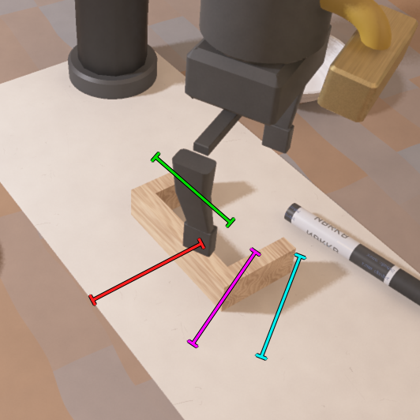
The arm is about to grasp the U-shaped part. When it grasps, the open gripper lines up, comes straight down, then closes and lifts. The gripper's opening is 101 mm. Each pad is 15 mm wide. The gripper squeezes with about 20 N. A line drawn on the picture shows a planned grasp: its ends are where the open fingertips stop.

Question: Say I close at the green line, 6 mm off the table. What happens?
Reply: It's held firmly, and lifts cleanly.
